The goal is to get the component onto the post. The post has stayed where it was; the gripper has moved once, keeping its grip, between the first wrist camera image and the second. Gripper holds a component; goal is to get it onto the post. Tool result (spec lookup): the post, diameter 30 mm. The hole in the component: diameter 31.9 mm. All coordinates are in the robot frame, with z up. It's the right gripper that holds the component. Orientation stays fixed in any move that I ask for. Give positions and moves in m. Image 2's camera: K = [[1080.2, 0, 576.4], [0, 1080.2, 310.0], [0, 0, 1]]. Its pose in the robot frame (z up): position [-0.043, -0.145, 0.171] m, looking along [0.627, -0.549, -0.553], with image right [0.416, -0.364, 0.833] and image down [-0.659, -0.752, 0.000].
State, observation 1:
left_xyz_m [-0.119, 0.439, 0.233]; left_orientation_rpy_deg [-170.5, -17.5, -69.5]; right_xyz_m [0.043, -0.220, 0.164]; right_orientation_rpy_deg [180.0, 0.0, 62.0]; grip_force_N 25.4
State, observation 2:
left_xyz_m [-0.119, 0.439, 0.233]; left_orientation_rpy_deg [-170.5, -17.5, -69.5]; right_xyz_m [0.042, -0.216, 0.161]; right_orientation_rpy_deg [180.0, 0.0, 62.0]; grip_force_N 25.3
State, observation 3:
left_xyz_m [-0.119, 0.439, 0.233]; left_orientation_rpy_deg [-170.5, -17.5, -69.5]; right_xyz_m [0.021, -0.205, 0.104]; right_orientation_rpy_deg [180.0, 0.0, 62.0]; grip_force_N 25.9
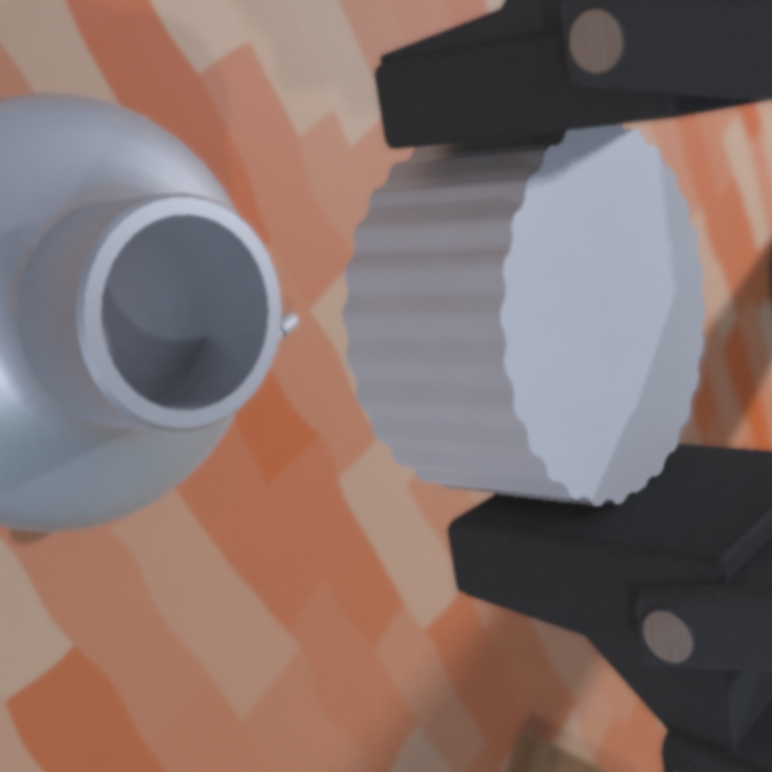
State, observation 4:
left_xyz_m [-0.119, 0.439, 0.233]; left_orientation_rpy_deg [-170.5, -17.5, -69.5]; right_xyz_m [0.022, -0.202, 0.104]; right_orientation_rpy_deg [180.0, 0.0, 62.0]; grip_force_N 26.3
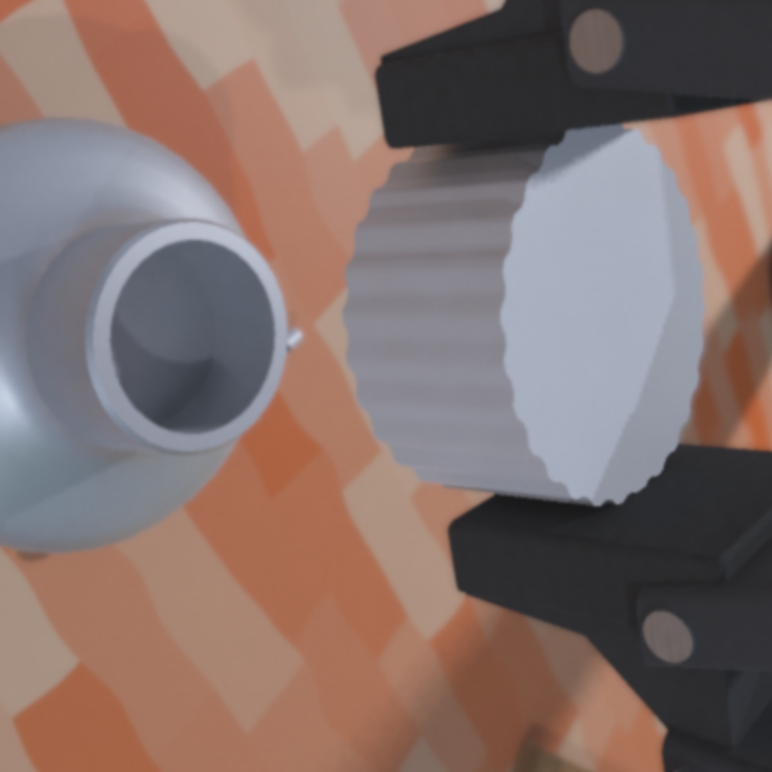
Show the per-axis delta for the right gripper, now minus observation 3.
[0.001, 0.003, 0.000]
